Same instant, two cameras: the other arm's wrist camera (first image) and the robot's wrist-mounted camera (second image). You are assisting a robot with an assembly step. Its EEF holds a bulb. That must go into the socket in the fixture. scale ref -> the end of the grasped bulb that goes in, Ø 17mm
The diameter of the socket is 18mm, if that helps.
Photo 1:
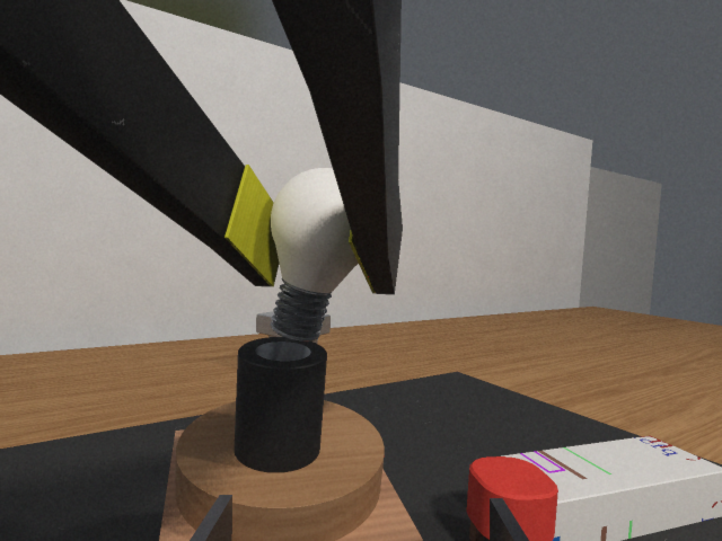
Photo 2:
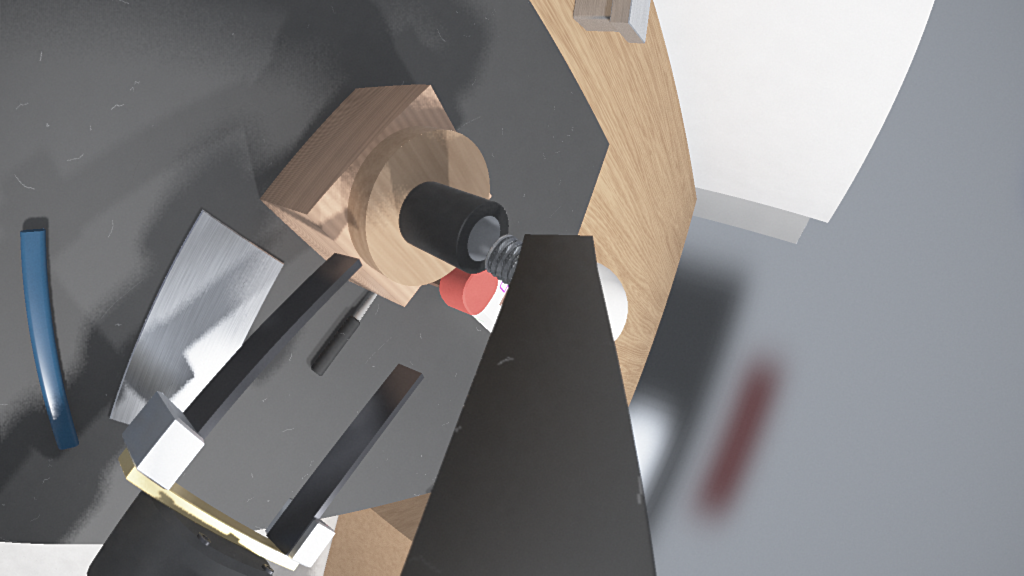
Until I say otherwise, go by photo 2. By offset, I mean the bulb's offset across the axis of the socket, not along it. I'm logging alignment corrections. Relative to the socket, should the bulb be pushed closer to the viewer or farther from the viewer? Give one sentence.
It should be pushed closer to the viewer.
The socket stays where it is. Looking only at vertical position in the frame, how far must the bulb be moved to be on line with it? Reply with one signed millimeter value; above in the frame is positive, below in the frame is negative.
+2.7 mm
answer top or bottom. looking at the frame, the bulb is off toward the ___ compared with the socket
bottom
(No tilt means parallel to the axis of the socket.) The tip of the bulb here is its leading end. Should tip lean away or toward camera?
away
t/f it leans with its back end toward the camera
false
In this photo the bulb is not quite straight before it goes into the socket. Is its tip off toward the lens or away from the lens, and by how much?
Toward the lens, 8°
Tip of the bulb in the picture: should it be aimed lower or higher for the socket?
lower
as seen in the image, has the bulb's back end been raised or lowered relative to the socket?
it's been lowered.
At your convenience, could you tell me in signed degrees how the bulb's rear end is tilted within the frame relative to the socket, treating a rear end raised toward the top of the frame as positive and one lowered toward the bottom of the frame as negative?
-9°
